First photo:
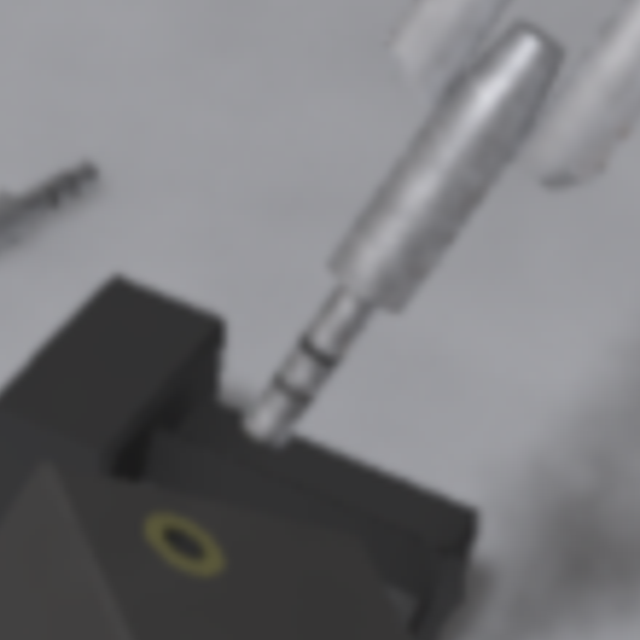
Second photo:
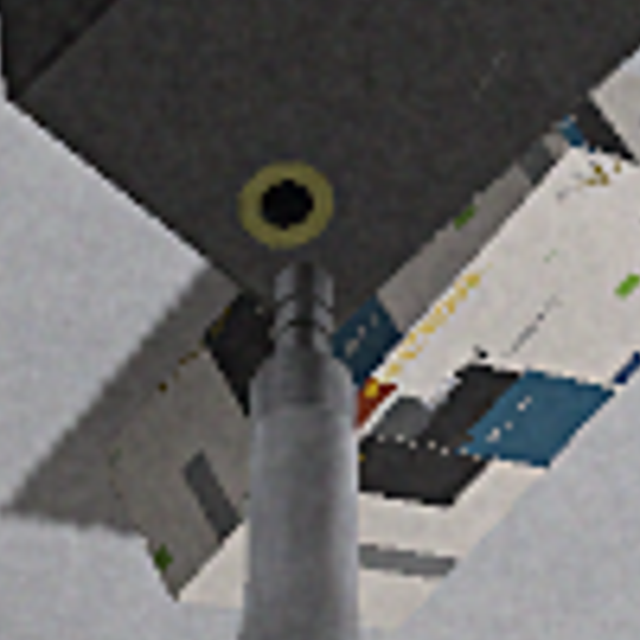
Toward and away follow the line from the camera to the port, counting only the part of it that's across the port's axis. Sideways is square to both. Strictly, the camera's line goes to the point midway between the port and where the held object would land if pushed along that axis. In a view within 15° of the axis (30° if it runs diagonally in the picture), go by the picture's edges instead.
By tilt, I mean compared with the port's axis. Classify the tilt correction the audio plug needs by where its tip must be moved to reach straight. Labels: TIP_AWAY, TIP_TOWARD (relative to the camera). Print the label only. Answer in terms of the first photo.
TIP_AWAY

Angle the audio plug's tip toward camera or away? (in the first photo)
away
